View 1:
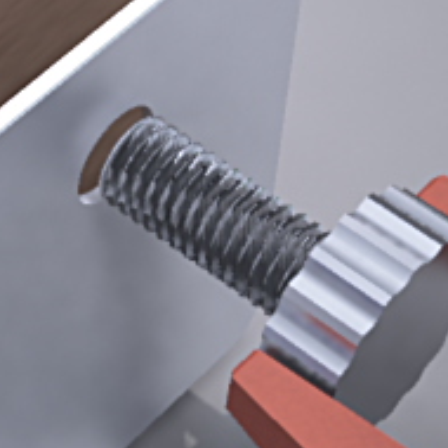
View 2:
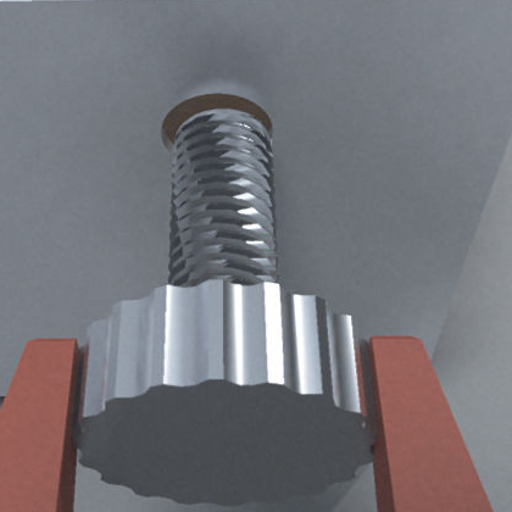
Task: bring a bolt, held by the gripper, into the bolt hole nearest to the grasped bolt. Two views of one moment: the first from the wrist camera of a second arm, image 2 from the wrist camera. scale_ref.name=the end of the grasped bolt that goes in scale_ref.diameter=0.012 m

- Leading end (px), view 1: (129, 156)
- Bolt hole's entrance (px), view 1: (116, 155)
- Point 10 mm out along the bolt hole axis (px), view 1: (181, 200)
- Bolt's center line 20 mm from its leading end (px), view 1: (262, 248)
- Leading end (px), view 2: (222, 140)
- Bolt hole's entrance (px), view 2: (216, 133)
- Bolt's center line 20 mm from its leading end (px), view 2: (223, 279)
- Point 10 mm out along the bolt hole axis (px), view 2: (217, 197)
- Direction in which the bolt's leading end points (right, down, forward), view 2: [0.02, -0.79, 0.61]
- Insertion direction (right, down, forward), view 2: [0.01, -0.79, 0.61]
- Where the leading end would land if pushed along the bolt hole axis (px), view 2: (222, 131)
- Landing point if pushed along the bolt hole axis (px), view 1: (120, 150)
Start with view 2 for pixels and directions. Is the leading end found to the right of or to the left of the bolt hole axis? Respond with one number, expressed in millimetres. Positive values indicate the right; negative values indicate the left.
0.7
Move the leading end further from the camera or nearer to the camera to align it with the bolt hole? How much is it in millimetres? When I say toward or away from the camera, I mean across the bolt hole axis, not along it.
0.3 mm further
